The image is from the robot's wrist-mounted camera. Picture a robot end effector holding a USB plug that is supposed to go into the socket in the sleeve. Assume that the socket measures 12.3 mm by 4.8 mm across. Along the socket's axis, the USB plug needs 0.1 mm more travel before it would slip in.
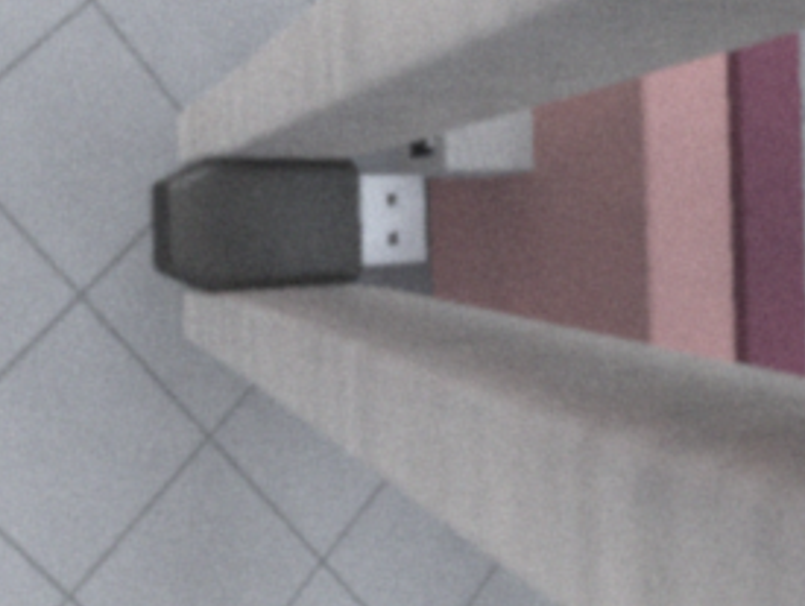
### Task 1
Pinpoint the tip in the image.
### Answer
[414, 218]
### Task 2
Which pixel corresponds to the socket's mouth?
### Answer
[420, 112]
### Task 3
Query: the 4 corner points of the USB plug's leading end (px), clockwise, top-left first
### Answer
[402, 176], [424, 174], [427, 262], [405, 261]
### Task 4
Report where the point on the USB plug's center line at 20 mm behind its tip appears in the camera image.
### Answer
[292, 222]
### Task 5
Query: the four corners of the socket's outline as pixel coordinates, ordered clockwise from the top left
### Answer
[407, 70], [430, 64], [433, 155], [410, 158]
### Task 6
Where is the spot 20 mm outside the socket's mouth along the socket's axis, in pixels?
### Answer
[296, 108]
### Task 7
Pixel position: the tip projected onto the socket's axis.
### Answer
[419, 112]
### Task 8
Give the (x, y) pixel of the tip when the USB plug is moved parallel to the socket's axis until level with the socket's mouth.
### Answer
[415, 218]
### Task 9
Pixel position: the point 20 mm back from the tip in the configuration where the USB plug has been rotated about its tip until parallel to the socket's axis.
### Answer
[292, 222]
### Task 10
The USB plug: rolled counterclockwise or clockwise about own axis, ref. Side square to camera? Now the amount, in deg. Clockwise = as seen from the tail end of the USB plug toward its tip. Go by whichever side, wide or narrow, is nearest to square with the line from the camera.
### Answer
0°
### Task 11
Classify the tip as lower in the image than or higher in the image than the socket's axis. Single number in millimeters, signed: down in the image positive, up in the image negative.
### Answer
14.7
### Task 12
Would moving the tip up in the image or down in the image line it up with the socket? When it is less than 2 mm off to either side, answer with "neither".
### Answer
up
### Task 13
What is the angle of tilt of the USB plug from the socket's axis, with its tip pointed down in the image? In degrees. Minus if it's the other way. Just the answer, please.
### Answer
0
